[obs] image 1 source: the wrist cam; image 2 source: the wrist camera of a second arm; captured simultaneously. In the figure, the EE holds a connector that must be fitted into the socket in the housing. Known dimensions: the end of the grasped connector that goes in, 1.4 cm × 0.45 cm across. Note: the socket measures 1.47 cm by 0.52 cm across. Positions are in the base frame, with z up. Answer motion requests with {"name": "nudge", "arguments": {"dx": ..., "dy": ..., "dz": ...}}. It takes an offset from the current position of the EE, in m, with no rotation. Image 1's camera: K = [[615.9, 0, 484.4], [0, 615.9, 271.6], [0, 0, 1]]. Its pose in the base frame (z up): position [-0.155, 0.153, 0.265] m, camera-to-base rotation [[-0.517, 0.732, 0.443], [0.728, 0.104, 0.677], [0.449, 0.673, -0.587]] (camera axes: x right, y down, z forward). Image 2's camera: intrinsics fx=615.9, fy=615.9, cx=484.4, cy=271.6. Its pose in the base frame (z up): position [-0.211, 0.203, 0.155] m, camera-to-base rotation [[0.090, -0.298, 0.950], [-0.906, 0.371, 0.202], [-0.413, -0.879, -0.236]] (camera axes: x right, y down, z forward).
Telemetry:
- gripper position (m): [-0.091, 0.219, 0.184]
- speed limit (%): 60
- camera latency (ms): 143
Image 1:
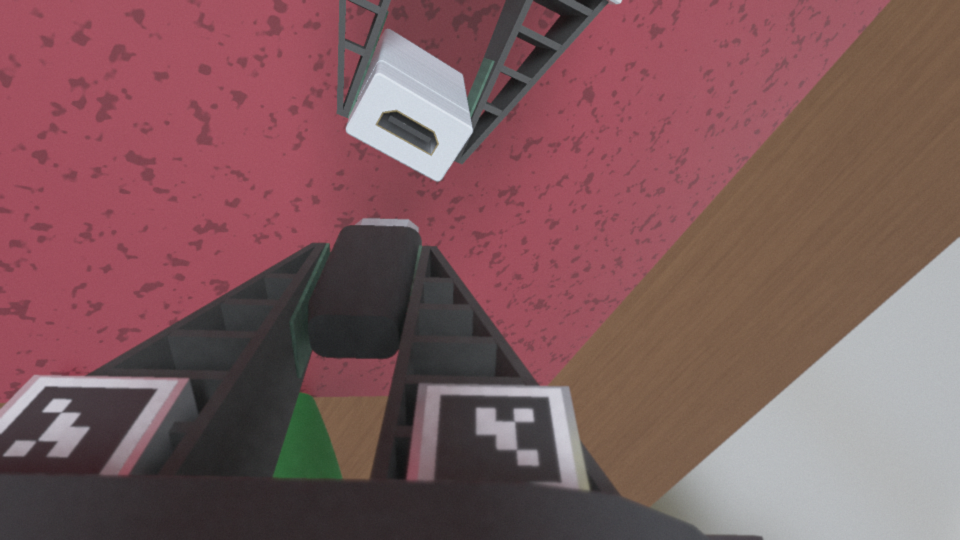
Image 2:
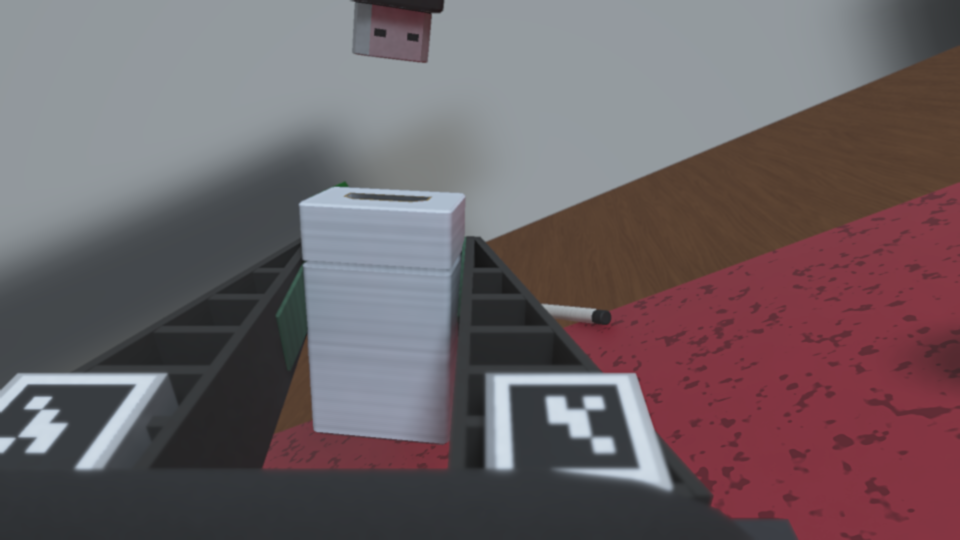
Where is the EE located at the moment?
[-0.091, 0.219, 0.184]
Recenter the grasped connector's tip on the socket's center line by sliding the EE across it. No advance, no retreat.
{"name": "nudge", "arguments": {"dx": -0.014, "dy": -0.002, "dz": -0.001}}
